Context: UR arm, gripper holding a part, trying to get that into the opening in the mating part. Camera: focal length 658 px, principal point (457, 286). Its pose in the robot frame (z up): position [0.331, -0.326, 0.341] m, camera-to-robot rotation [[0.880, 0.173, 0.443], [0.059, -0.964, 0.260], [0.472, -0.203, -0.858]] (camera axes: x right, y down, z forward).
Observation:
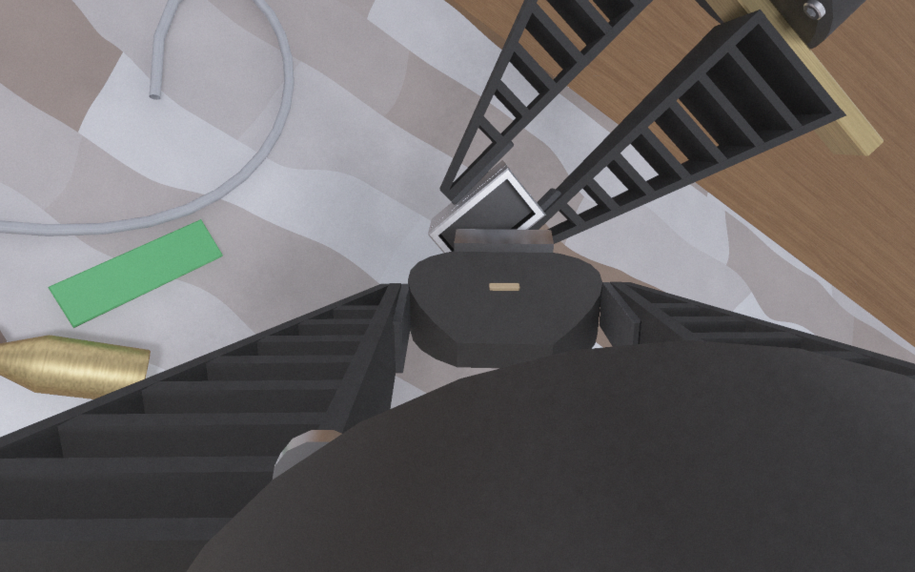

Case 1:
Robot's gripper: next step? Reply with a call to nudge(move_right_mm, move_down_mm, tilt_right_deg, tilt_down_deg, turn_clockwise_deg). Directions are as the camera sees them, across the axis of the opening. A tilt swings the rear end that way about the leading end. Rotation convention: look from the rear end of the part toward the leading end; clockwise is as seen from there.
nudge(-3.4, -3.7, 3, -11, -40)
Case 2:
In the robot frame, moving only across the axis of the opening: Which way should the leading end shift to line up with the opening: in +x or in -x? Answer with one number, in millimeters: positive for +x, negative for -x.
-4.1
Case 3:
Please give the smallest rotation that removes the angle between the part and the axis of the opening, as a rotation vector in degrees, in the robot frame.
[-10, 2, -4]
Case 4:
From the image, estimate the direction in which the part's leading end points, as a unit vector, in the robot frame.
[0.37, 0.66, -0.65]
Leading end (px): (503, 249)
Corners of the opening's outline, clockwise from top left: (437, 235), (507, 178), (536, 214), (466, 269)
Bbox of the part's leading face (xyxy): [458, 228, 548, 270]
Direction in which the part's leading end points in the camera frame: [0.06, -0.44, 0.89]
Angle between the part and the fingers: 10.4°
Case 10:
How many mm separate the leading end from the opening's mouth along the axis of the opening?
Unclear from nearly end-on: probably 0 to 16 mm. A side view would help.
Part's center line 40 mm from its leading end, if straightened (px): (516, 299)
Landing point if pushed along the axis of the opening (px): (500, 239)
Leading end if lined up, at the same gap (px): (488, 233)
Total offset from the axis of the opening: 5.1 mm
